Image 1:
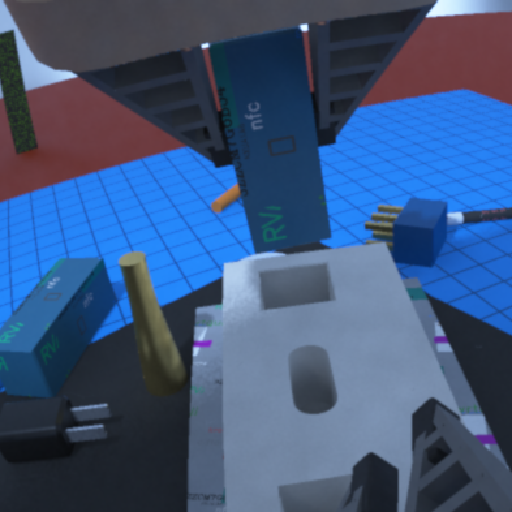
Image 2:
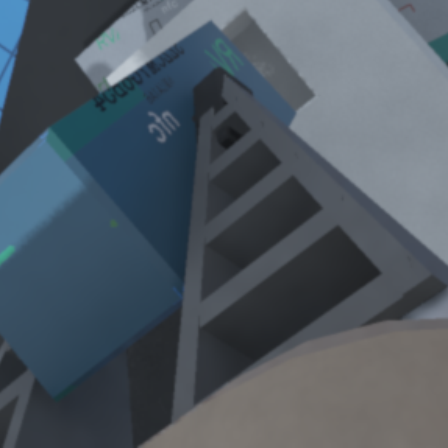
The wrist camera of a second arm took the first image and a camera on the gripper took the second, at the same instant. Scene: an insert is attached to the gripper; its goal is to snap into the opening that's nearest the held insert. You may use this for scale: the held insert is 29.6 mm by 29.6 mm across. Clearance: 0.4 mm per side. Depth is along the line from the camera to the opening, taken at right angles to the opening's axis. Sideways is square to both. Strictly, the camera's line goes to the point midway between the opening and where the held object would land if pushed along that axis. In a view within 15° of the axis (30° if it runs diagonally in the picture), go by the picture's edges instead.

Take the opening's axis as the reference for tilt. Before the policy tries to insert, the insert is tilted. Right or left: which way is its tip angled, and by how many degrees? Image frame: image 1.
Right, 4.2 degrees
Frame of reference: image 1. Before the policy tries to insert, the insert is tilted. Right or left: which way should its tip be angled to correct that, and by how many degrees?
Left, 4.2 degrees
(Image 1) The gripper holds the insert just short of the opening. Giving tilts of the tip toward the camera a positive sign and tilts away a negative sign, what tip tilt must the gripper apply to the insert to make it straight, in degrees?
+8.3°
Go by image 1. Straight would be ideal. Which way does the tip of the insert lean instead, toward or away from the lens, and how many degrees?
Away from the lens, 8.3°
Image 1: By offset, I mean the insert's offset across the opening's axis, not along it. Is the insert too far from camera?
No
